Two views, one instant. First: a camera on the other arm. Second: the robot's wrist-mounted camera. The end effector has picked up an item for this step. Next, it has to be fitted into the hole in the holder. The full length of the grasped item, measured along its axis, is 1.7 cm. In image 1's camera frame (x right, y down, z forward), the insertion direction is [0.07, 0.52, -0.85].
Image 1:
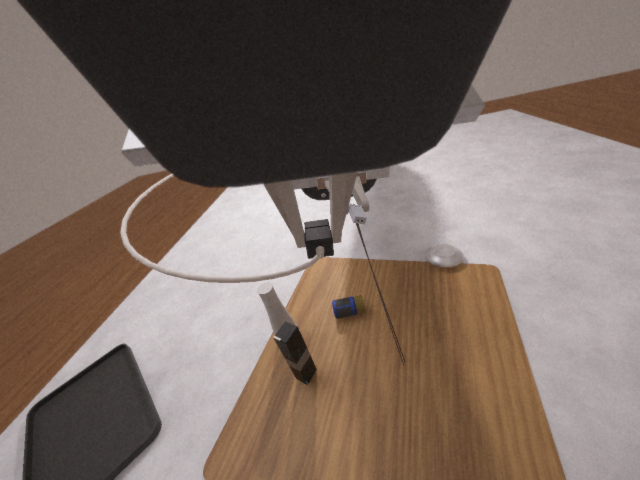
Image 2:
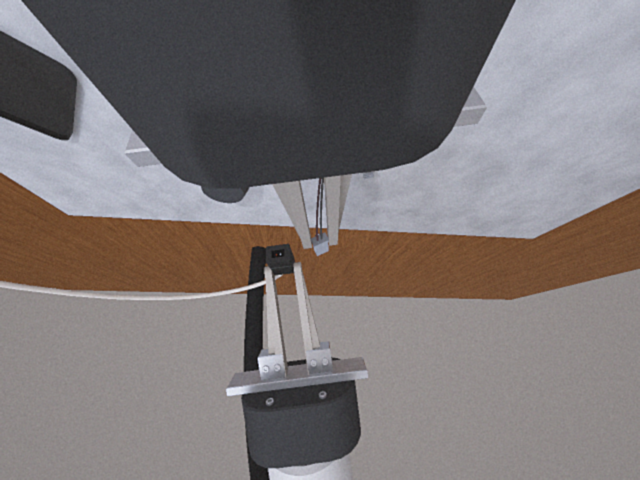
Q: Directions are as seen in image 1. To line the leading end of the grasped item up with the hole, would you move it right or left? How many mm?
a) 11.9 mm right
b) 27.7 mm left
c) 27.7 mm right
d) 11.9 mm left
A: b
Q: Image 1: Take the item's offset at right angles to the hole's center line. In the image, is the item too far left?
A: No
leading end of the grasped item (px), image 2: [321, 250]
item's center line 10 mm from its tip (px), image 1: [356, 213]
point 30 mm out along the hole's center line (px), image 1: [314, 209]
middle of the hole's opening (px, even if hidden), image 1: [317, 228]
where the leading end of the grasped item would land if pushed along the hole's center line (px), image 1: [360, 220]
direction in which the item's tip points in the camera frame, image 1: [0.09, 0.56, -0.82]
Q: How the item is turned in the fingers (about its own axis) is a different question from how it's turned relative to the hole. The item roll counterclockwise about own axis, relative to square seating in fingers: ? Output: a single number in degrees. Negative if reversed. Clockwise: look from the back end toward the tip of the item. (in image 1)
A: +18
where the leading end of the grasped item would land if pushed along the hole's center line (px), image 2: [321, 250]
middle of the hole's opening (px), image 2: [278, 253]
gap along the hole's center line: 0.4 mm
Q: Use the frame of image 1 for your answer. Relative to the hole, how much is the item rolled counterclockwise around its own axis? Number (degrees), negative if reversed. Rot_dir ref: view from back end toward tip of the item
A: +18
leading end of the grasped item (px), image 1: [360, 220]
